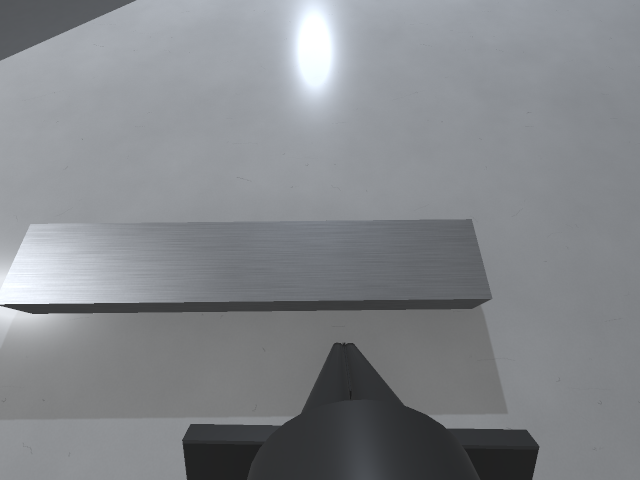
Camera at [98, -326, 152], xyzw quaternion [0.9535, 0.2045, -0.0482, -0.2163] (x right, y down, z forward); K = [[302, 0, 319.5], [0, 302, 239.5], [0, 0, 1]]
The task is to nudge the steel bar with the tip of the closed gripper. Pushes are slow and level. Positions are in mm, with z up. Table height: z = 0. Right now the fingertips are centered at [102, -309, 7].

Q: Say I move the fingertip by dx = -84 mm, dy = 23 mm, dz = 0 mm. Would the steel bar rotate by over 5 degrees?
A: No

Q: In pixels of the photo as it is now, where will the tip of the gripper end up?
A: [214, 238]
